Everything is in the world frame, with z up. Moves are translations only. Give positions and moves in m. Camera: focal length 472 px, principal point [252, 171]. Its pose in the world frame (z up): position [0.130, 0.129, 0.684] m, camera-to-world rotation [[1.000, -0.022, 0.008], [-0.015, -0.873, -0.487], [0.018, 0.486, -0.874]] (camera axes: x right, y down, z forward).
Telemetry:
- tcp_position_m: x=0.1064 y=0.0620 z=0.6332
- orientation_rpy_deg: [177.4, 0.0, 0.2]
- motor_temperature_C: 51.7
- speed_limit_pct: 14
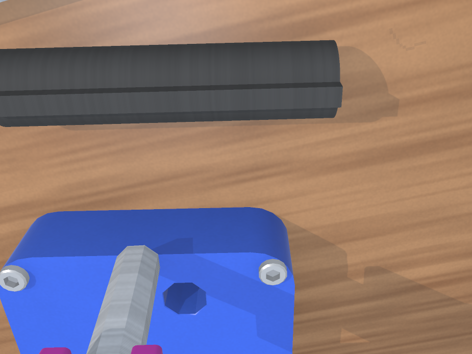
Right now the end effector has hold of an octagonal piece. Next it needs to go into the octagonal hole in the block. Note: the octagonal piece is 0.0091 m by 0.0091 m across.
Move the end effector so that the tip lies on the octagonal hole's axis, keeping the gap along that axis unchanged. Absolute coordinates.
x=0.1150 y=0.0462 z=0.6332

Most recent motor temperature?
51.7 C
